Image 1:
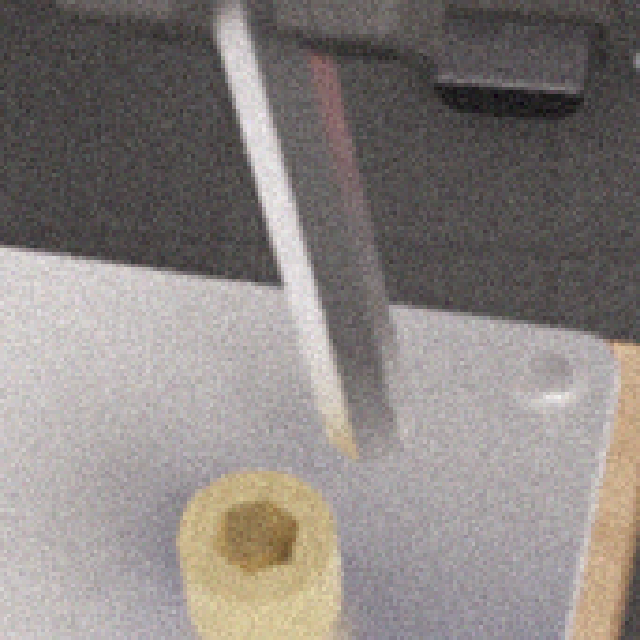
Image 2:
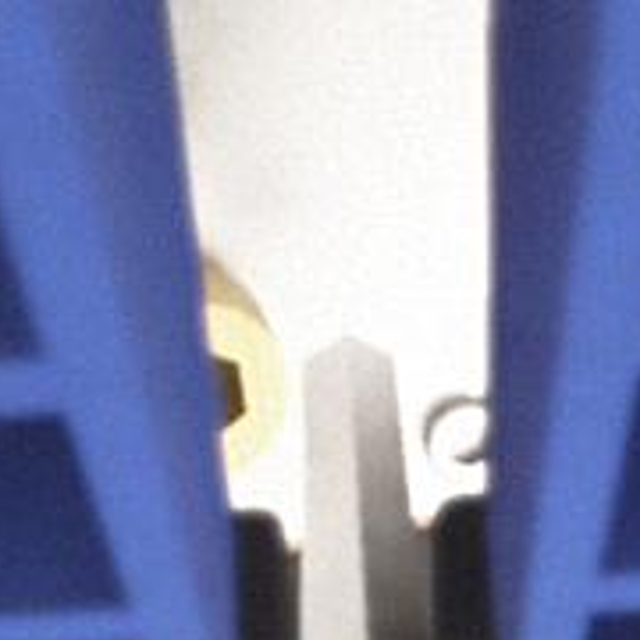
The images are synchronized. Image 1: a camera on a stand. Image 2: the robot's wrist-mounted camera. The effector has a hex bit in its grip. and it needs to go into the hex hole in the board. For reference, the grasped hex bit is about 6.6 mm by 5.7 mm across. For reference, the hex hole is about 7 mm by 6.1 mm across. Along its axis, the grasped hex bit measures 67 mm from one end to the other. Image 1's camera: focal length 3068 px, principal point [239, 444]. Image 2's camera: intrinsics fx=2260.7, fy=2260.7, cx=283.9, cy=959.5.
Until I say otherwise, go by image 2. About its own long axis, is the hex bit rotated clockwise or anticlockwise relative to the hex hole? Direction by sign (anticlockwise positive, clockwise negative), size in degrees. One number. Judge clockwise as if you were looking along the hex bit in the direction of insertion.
-4
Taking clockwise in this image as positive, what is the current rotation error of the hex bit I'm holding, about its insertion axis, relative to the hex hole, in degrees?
+4°
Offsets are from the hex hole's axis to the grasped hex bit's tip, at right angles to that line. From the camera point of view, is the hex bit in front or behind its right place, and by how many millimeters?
In front, 1.5 mm
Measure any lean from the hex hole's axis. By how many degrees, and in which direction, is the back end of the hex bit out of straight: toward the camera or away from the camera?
3°, toward the camera
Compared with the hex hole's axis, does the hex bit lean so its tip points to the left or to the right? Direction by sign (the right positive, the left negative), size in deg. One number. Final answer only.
7
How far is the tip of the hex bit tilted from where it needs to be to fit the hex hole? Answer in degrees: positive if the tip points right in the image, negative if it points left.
+7°
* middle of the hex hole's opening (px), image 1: [256, 536]
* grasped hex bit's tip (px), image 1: [372, 431]
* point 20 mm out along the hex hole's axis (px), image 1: [239, 384]
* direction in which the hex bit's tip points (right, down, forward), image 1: [0.19, 0.59, 0.78]
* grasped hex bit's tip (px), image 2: [350, 382]
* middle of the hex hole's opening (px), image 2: [199, 396]
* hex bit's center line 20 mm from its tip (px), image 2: [357, 505]
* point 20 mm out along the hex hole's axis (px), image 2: [232, 512]
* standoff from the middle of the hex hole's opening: 11.7 mm
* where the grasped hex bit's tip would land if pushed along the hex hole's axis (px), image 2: [322, 322]
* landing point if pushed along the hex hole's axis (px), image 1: [377, 517]
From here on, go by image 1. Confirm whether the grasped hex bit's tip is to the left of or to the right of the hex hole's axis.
right
